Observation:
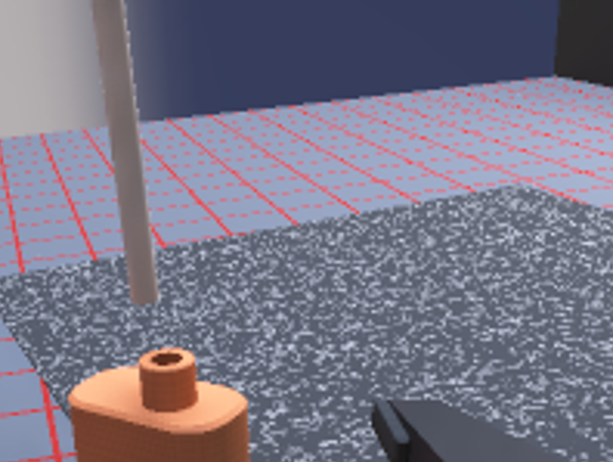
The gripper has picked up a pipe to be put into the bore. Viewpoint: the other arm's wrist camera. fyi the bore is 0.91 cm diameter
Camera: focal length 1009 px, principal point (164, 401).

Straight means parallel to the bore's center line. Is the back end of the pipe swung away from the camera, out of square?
No
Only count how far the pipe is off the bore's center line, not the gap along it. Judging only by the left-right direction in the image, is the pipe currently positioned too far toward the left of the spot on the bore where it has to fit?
Yes
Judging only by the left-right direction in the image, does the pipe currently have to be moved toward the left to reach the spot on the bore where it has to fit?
No
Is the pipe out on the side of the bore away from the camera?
Yes
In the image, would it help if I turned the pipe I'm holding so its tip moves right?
No
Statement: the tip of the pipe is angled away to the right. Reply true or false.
true
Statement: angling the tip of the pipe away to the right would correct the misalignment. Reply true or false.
false
